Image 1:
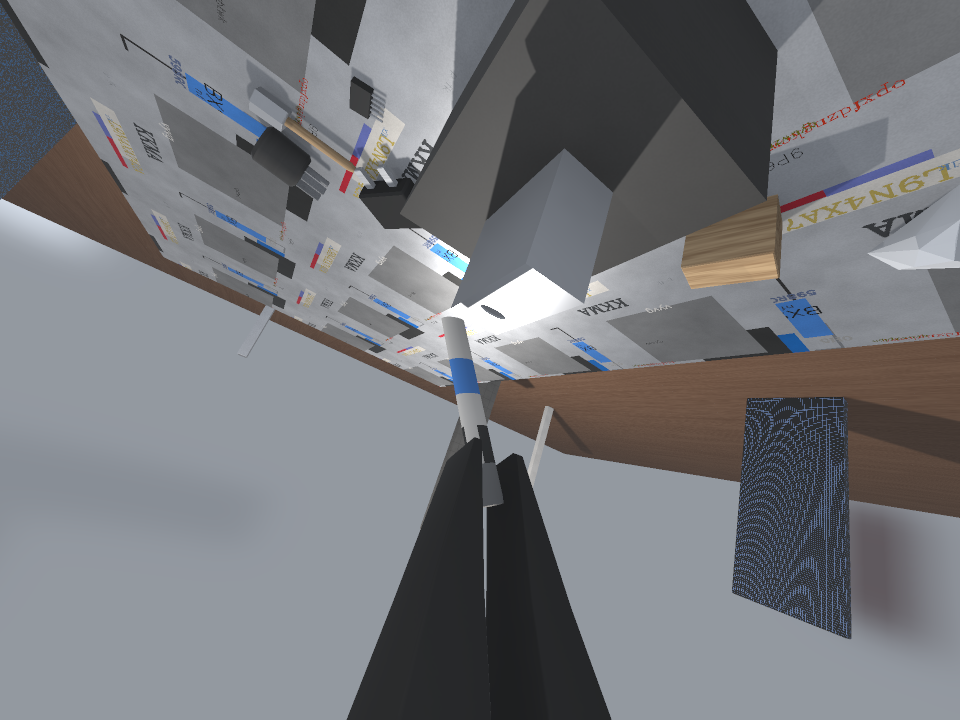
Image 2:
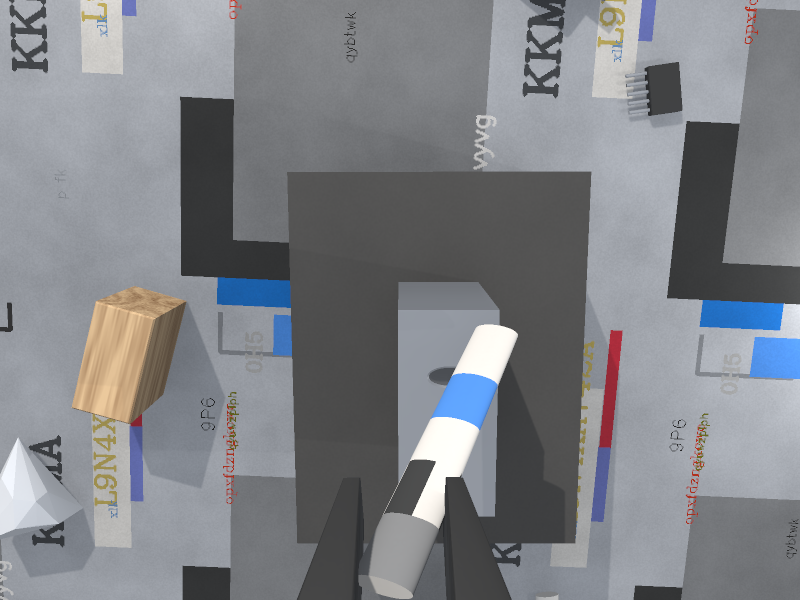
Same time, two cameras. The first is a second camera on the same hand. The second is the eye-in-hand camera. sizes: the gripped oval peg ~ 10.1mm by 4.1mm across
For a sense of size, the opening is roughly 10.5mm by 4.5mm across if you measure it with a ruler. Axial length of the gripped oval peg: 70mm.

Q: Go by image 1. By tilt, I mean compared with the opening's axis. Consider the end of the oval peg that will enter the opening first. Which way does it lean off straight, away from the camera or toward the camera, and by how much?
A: Away from the camera, 15°

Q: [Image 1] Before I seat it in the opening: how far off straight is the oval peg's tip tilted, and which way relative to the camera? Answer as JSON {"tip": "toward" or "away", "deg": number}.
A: {"tip": "away", "deg": 15}

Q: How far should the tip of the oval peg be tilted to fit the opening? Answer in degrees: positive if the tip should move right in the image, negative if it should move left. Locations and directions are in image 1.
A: +28°

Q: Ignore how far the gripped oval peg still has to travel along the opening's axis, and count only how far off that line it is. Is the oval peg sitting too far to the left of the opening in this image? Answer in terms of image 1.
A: Yes

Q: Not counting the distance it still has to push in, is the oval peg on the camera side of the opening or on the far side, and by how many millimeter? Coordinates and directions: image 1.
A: On the far side, 8 mm.

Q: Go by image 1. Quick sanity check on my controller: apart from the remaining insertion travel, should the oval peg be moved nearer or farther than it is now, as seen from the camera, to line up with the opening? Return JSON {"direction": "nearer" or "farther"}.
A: {"direction": "nearer"}

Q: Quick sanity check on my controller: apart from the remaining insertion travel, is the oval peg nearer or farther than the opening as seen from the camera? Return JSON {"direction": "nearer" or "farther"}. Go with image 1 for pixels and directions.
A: {"direction": "farther"}
